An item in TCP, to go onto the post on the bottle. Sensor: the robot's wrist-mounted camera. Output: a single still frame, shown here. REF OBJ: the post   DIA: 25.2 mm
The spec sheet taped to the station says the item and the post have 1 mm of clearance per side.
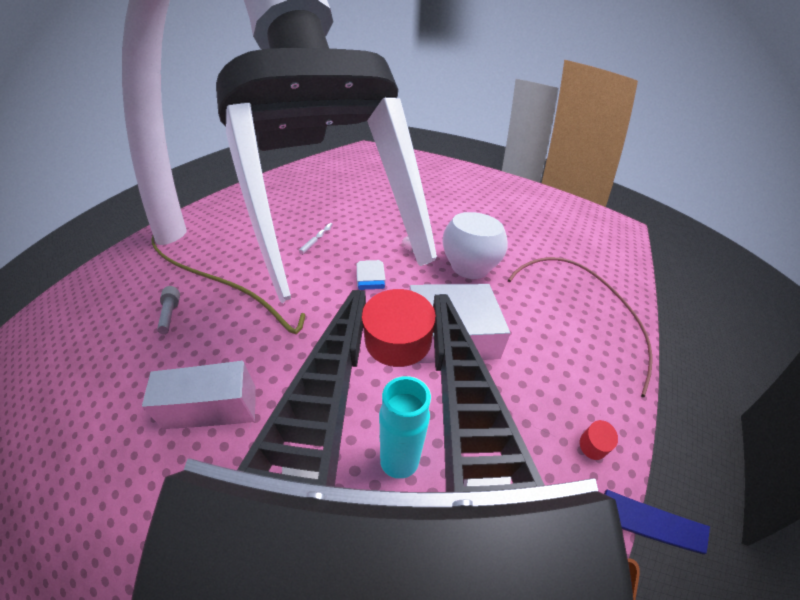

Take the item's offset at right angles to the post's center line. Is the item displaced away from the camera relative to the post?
Yes
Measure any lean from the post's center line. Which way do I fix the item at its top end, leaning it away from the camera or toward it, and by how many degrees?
Away from the camera, 5°
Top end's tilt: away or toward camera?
toward
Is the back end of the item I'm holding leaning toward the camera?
Yes.
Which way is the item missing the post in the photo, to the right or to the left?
It's missing it to the left.
